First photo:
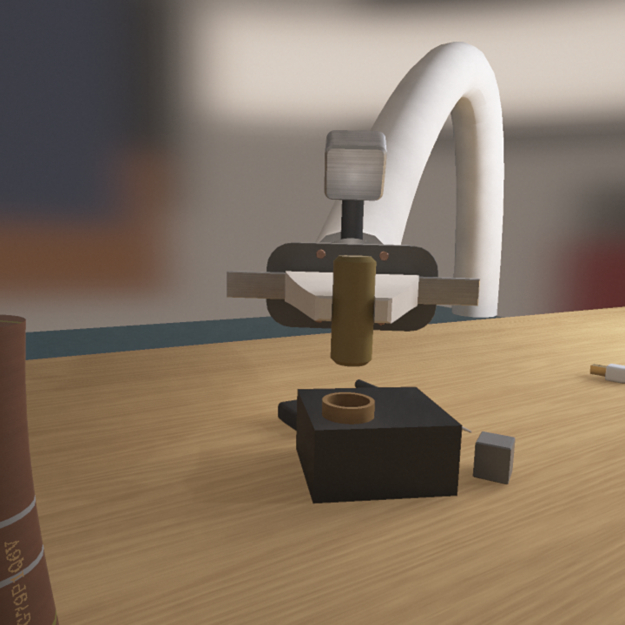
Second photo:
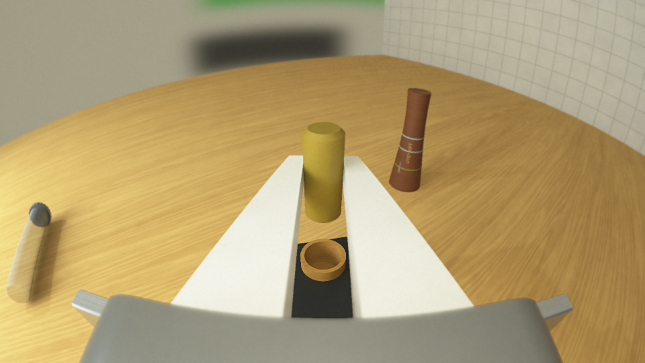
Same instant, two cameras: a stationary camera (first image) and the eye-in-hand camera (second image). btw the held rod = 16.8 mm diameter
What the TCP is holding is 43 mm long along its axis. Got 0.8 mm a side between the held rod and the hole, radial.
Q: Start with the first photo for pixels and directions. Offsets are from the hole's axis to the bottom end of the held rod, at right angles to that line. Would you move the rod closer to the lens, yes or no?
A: No
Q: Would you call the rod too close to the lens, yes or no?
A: Yes
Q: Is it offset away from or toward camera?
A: Toward
